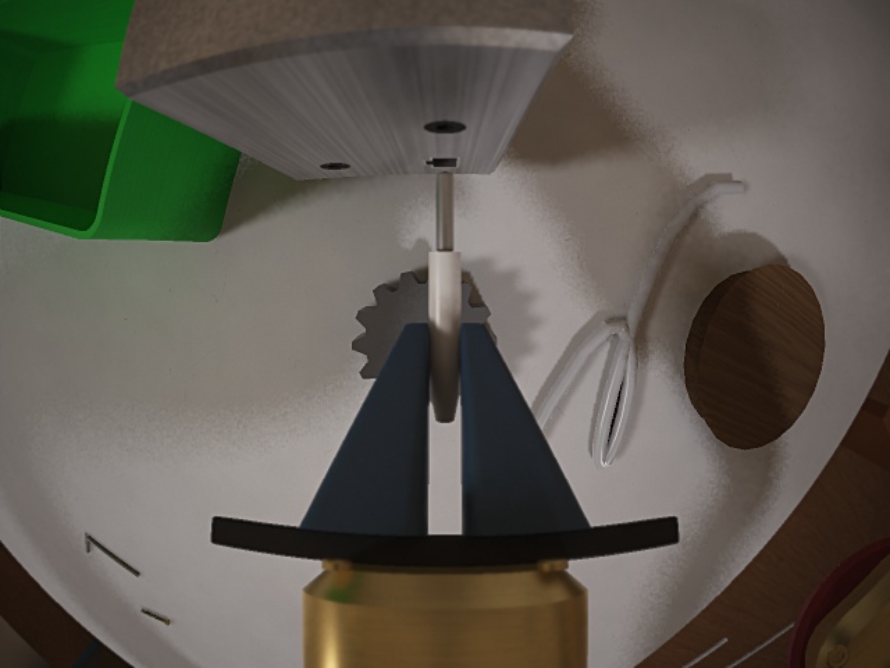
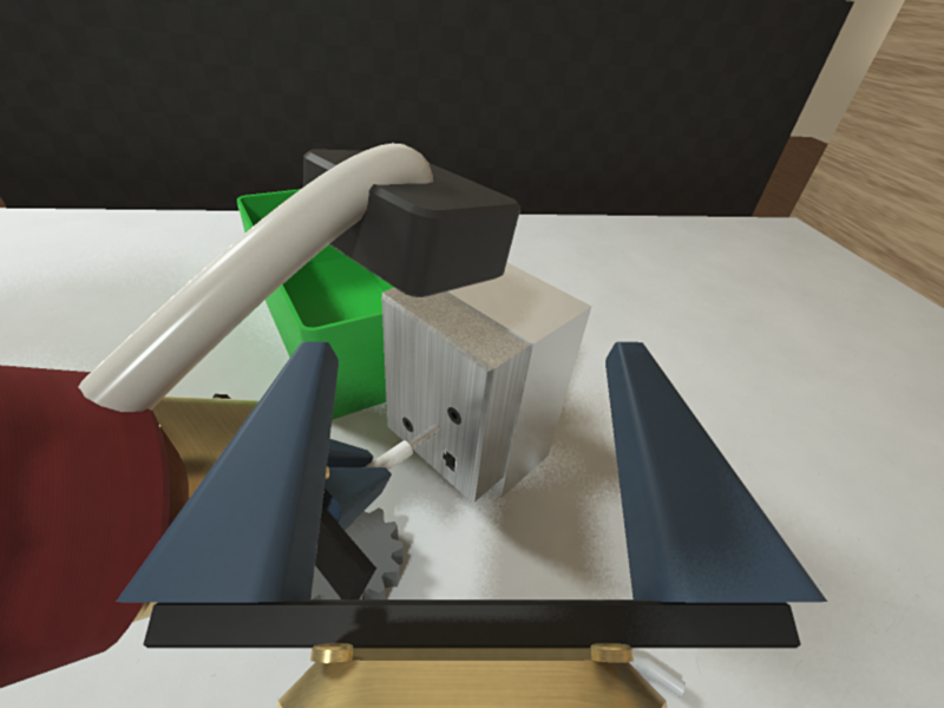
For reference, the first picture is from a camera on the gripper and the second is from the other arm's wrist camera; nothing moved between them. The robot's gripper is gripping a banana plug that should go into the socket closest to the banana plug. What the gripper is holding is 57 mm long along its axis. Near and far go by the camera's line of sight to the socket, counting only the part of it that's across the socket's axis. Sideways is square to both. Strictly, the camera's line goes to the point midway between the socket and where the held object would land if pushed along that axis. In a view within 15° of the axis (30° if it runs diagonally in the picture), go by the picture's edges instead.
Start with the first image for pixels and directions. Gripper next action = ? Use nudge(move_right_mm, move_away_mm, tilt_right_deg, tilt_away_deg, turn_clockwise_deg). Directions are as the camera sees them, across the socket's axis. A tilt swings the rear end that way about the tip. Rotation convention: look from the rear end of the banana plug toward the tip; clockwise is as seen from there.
nudge(0.0, 0.0, 0, 0, 0)
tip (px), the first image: (445, 172)
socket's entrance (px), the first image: (445, 127)
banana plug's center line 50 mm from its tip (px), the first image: (445, 391)
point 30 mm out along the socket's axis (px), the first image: (445, 257)
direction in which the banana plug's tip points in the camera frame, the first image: [0.00, -0.98, -0.17]
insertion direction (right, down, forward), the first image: [0.00, -0.98, -0.17]
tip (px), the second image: (437, 427)
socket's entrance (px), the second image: (454, 415)
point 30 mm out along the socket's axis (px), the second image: (405, 449)
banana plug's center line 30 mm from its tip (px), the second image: (385, 462)
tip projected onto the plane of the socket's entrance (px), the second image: (454, 415)
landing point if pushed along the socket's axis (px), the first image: (445, 127)
